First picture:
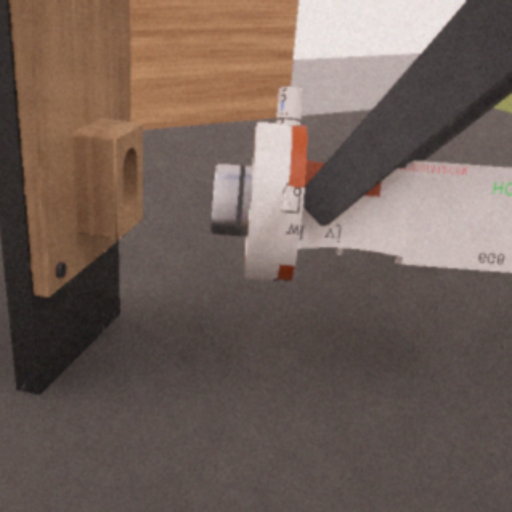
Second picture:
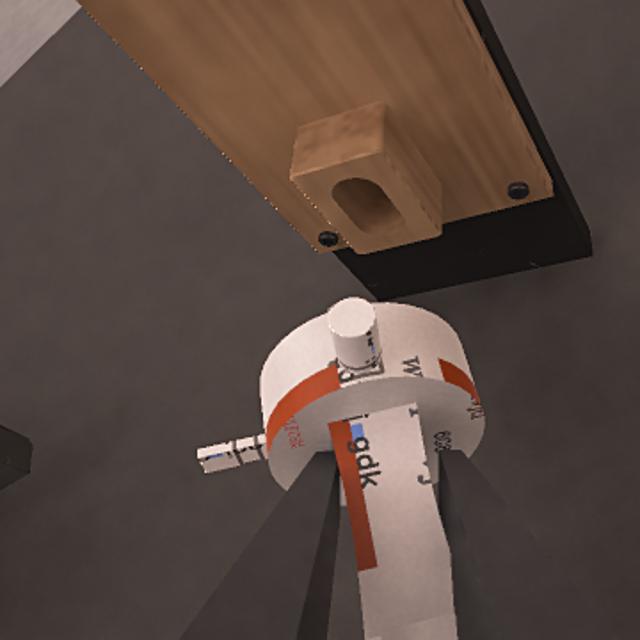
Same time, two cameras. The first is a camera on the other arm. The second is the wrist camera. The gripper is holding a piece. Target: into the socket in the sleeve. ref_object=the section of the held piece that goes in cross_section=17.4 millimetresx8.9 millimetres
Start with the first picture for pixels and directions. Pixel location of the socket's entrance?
(130, 181)
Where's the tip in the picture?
(213, 199)
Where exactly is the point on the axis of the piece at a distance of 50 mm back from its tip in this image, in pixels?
(411, 214)
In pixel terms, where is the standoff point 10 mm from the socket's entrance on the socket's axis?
(165, 187)
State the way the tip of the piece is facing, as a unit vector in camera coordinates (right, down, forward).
[-1.00, -0.08, 0.02]
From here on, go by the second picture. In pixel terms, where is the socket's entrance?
(368, 208)
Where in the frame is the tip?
(353, 328)
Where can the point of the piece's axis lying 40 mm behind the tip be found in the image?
(407, 581)
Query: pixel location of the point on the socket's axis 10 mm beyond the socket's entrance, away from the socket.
(365, 254)
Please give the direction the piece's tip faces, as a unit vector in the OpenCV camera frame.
[-0.20, -0.72, 0.67]
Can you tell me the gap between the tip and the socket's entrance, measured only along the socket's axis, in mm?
23.7 mm
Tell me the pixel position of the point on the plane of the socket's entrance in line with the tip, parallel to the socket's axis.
(361, 212)
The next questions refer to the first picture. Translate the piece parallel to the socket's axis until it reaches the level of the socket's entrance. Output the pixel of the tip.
(127, 186)
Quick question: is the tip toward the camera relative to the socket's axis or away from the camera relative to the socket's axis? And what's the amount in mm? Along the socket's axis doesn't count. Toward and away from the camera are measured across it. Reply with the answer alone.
toward, 1.4 mm
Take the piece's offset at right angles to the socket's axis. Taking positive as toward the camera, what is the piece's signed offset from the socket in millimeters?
+1.4 mm
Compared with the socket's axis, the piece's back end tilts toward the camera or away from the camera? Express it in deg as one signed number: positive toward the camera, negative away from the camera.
-14.8
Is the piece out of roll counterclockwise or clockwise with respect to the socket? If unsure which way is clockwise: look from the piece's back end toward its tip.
clockwise
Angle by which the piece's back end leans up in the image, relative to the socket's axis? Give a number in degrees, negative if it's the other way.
4.0
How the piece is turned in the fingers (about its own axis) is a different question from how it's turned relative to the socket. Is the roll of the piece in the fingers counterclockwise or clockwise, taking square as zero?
counterclockwise
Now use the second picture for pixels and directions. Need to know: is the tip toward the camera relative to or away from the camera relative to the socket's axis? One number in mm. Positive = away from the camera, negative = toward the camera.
1.5
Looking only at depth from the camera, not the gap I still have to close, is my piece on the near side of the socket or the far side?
It's on the far side.
